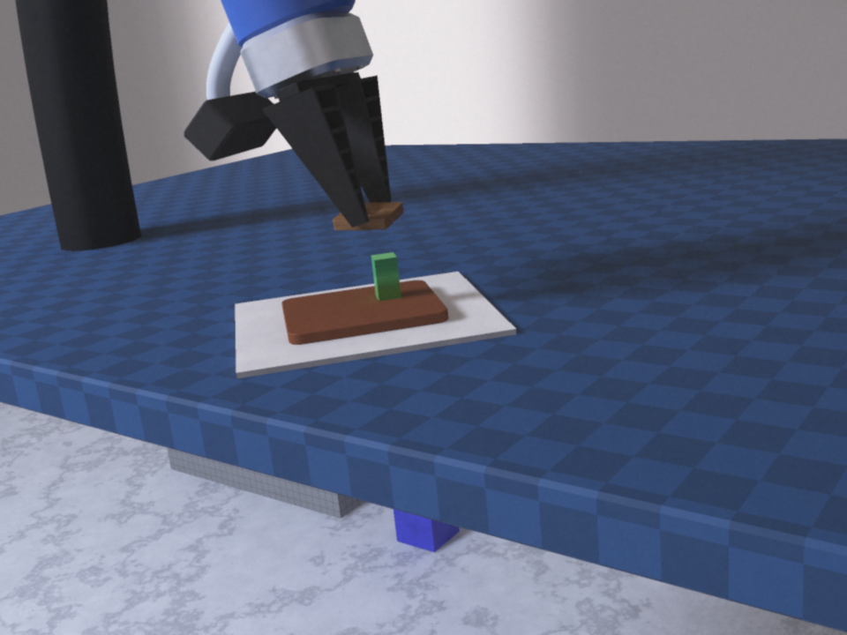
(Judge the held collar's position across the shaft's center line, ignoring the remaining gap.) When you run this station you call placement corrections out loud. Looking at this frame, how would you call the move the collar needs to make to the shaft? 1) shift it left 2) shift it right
2
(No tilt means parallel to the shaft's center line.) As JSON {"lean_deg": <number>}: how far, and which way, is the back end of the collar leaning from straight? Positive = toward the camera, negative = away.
{"lean_deg": 6}
